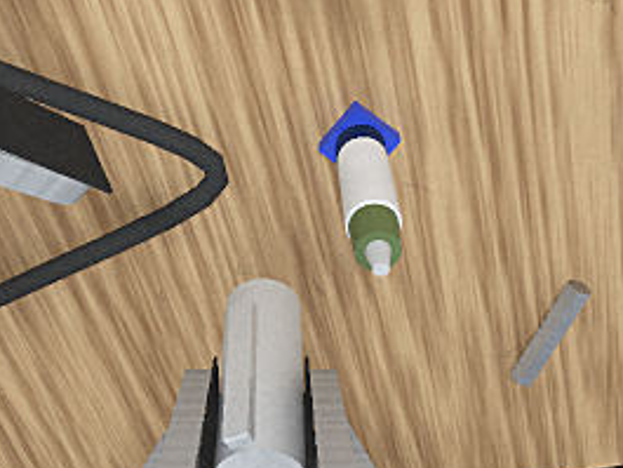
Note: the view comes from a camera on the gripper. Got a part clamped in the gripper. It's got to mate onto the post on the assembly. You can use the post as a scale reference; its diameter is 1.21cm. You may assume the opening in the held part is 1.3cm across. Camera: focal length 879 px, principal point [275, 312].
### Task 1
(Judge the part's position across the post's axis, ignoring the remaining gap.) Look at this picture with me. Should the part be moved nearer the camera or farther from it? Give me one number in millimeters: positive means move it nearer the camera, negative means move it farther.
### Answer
-4.2 mm

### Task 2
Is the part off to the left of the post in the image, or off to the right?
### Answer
It's off to the left.
